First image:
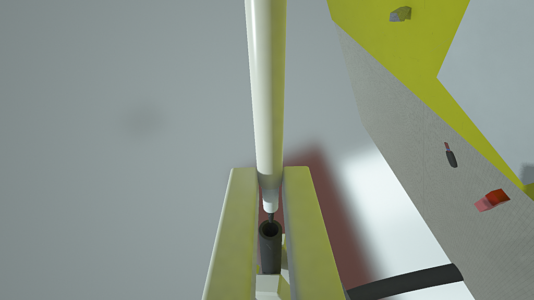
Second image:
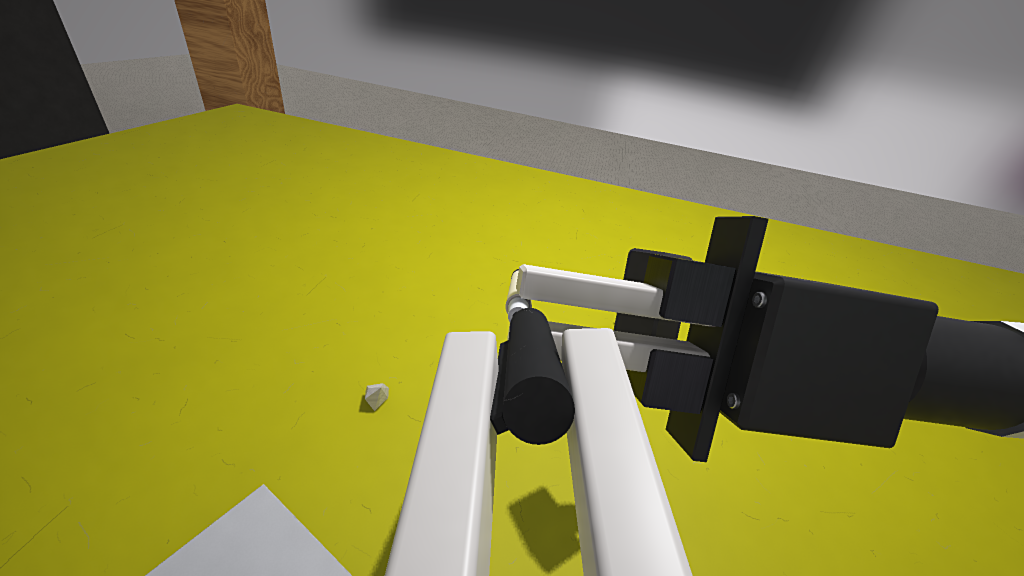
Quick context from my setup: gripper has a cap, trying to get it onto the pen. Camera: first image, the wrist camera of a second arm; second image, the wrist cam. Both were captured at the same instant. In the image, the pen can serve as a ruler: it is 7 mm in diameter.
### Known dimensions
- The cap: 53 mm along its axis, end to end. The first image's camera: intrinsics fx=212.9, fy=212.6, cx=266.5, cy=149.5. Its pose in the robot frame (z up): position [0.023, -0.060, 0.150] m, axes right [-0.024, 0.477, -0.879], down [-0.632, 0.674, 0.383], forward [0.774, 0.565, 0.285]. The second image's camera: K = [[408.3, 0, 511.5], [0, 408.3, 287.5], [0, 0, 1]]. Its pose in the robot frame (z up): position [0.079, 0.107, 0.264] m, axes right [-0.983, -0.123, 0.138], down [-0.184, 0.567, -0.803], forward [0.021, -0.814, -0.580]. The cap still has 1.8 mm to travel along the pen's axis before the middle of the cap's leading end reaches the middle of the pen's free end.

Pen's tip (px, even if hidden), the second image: x=517, y=324
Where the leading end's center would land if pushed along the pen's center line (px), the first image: x=270, y=227
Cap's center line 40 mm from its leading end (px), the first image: x=271, y=269
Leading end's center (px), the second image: x=529, y=326
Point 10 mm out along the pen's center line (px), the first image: x=271, y=232
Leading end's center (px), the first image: x=270, y=229
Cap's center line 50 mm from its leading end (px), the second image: x=537, y=401
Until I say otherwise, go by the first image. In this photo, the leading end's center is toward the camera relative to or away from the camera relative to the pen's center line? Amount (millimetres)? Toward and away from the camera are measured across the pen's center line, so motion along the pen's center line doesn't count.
Toward, 3.2 mm
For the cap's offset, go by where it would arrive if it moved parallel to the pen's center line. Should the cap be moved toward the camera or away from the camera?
away from the camera
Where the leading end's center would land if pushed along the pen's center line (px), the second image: x=529, y=324
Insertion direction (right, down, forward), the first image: [-0.03, -0.79, -0.62]
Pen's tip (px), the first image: x=271, y=220
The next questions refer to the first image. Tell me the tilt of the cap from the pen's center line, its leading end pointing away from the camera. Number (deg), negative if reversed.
1
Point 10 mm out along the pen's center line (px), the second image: x=517, y=333
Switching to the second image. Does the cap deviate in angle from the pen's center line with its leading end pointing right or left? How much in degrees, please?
Left, 1 degree
